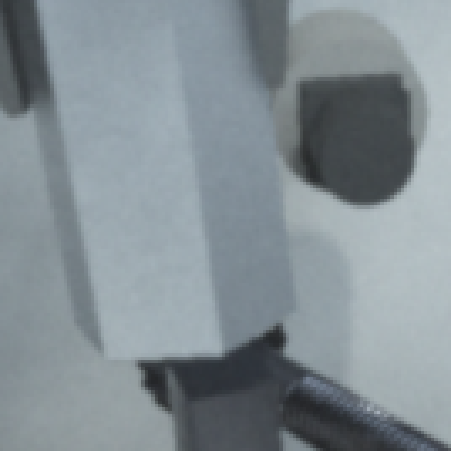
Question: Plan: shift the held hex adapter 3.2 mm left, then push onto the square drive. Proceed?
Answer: No. That move goes the wrong way. Swing the held hex adapter's tail end 4° right and 4° toward the camera, pivoting on its leading end. Roll it 4° clockwise, as seen from its tail end. Shift the held hex adapter 3.2 mm right. Then guide it straight on.
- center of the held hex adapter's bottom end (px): (185, 321)
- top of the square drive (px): (221, 372)
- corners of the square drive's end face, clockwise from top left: (165, 361), (253, 345), (280, 384), (188, 401)
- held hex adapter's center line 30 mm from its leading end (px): (134, 8)
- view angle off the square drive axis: 64°
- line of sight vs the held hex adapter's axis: 70°
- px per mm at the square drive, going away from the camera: 4.4
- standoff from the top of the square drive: 6.0 mm
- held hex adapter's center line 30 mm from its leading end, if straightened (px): (156, 11)
